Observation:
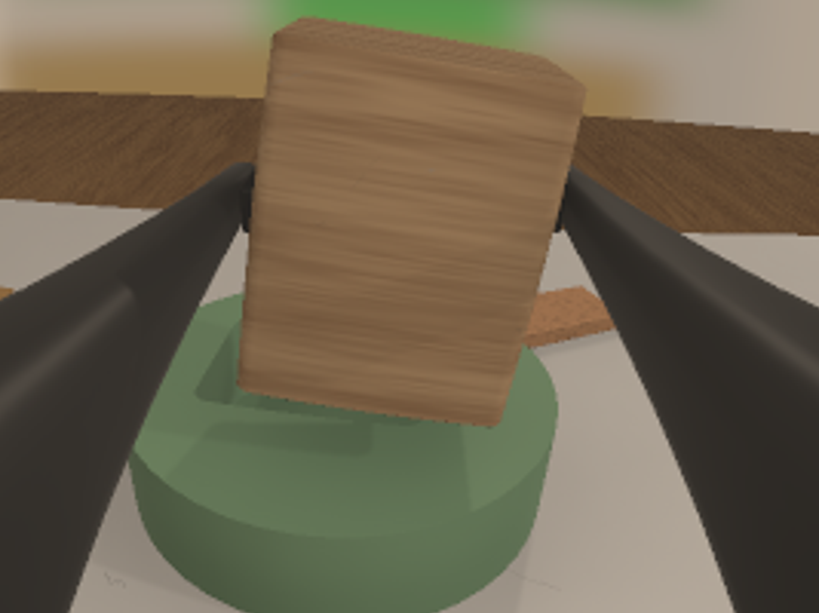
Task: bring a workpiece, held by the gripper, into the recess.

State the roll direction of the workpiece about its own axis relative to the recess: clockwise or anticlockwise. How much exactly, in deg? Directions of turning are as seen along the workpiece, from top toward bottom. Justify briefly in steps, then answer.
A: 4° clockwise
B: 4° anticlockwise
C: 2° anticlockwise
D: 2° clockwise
Across its bottom, its midline runs from (252, 340) to (491, 375)
Matched to the recess, that would run from (254, 335) to (491, 380)
So it's rolled about 4° anticlockwise
Answer: B
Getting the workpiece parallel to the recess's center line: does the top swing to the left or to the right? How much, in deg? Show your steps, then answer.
Bottom at (372, 359)
50 mm back along its center line: (415, 121)
If it were straight, that would be at (384, 118)
The difference has a component of 30.8 px to the right
At about 5.61 px/mm, that's 30.8 / 5.61 = 5.5 mm
Its top leans asin(5.5 / 50) = 6° that way, so its bottom points to the left
Answer: 6° left
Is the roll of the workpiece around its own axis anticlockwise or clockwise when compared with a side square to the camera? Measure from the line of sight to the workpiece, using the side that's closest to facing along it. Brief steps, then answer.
Across its bottom, its midline runs from (252, 340) to (491, 375)
Square to the camera, that would run from (253, 336) to (491, 379)
So it's rolled about 3° anticlockwise
Answer: anticlockwise
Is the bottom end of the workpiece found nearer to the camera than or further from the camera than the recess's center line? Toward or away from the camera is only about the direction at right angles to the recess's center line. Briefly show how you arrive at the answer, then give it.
Bottom at (372, 359), recess at (318, 368)
Gap along the axis ≈ 15.4 mm
Pushed straight in, it lands at (369, 419)
Its miss has a component of 50.0 px nearer to the camera
Scale that way ≈ 2.51 px/mm
Offset = 50.0 / 2.51 = 19.9 mm
Answer: nearer
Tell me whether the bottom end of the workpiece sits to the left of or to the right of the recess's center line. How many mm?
11.7 mm right
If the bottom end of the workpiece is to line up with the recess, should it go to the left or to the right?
left
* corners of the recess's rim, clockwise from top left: (237, 318), (429, 338), (422, 427), (190, 398)
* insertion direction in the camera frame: [-0.06, 0.96, 0.28]
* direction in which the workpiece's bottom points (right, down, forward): [-0.17, 0.95, 0.28]
